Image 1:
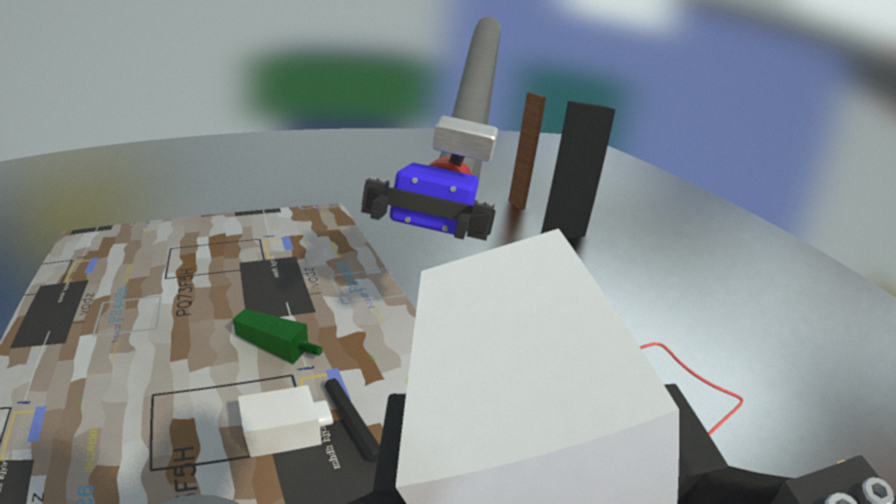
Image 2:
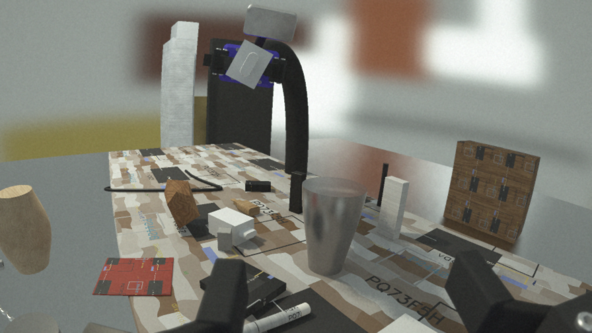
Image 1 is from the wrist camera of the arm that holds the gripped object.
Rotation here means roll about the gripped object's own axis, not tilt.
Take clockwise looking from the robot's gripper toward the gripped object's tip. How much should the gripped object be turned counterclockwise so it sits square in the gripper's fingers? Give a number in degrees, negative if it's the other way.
-18.9
